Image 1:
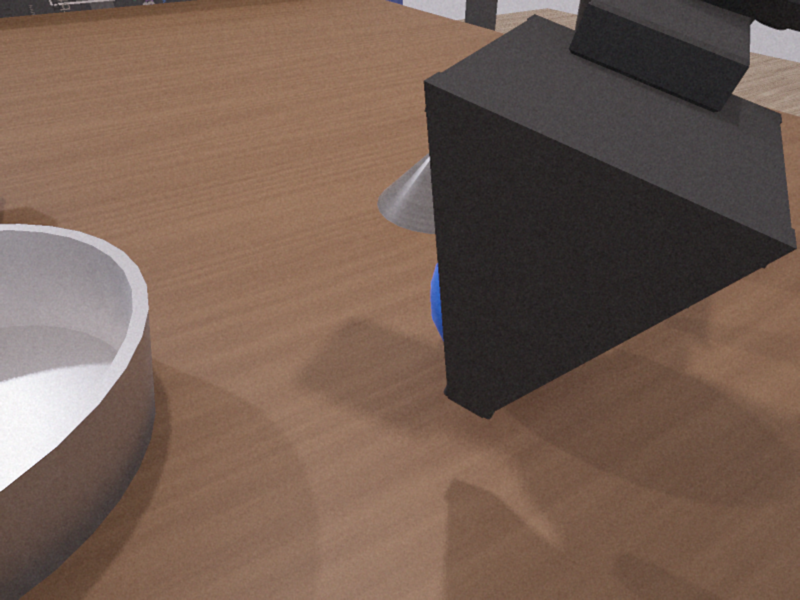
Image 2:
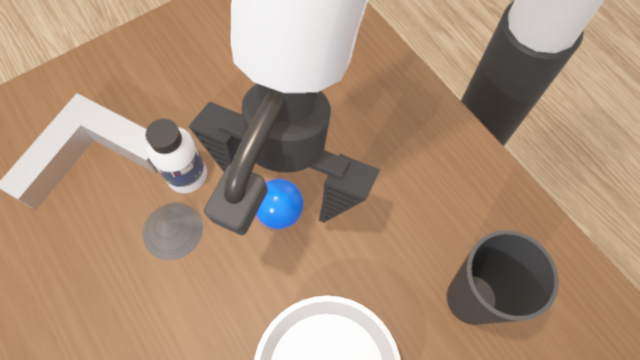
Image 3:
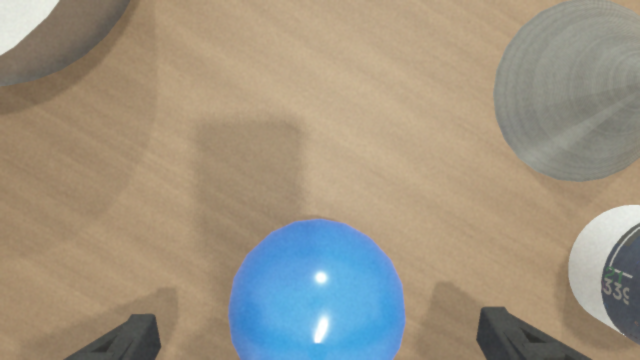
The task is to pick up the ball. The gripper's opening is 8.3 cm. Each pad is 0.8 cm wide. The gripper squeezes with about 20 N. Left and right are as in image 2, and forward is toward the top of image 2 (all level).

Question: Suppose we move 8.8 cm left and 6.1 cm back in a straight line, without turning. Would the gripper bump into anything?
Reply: Yes
